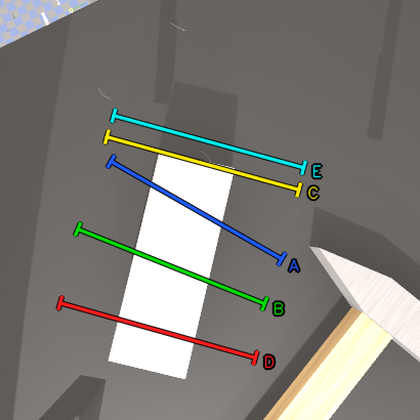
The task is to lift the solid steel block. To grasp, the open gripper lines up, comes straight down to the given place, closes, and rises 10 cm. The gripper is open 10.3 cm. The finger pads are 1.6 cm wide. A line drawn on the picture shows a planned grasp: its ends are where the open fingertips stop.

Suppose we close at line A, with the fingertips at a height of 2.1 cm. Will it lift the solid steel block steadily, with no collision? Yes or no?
No
